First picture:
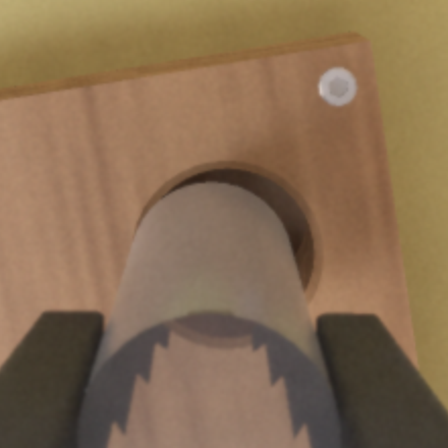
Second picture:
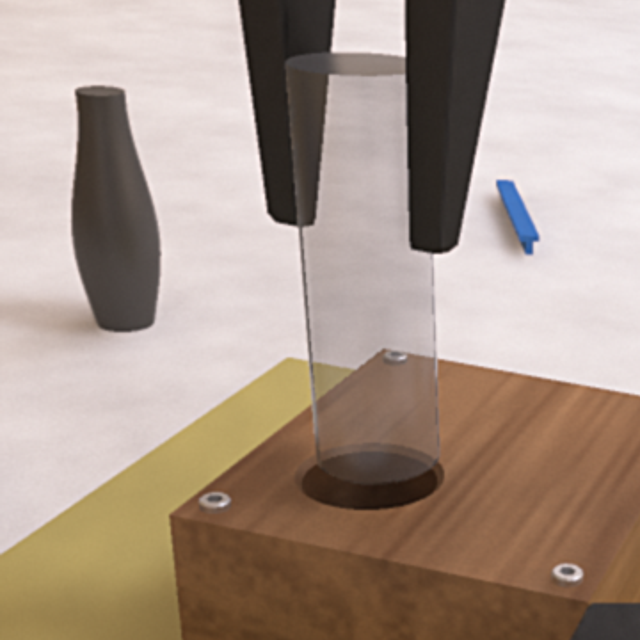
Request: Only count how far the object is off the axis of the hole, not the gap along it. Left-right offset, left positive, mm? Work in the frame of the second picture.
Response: -2 mm
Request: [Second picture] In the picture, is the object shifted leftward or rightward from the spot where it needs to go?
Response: It's shifted rightward.
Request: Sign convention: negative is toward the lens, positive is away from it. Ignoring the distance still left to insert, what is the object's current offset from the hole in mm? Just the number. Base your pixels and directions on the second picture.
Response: -1
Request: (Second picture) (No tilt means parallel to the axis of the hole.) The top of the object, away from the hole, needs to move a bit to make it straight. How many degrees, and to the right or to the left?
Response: 2° to the right
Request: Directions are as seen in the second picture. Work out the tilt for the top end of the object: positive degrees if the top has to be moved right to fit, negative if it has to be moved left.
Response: +2°
